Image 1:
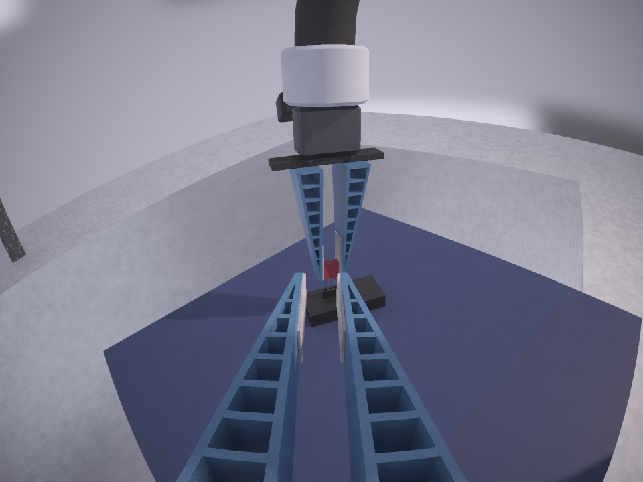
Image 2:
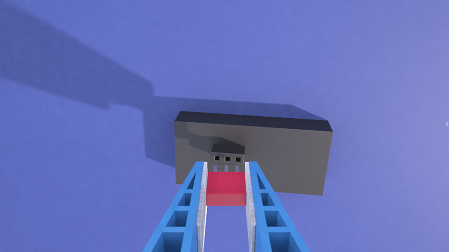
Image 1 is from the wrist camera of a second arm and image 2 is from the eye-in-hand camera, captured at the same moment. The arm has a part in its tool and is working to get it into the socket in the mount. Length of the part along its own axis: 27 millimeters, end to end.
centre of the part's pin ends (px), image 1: (330, 284)
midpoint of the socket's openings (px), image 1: (330, 288)
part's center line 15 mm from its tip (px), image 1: (329, 271)
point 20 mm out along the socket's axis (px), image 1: (328, 272)
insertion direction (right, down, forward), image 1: [0.12, 0.85, 0.52]
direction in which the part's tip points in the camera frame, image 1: [0.03, 0.86, 0.50]
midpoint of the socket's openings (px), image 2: (227, 159)
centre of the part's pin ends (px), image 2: (226, 166)
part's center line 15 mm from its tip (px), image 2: (226, 184)
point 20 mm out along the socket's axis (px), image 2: (223, 180)
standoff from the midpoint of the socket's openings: 5.8 mm
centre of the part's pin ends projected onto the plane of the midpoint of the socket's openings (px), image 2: (227, 161)
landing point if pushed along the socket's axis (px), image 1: (330, 288)
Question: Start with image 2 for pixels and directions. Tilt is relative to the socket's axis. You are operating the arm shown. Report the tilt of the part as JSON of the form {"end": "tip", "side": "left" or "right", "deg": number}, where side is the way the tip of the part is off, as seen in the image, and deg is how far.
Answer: {"end": "tip", "side": "left", "deg": 5}
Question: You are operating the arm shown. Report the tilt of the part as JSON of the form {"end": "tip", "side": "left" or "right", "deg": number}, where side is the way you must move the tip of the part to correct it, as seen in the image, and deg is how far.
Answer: {"end": "tip", "side": "right", "deg": 5}
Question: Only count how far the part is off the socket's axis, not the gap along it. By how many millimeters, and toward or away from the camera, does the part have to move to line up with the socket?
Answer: 1.1 mm toward the camera.
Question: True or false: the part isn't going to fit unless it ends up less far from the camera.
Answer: True
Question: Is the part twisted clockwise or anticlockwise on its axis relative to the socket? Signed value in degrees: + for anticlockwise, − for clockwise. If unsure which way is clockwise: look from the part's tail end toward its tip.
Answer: 2
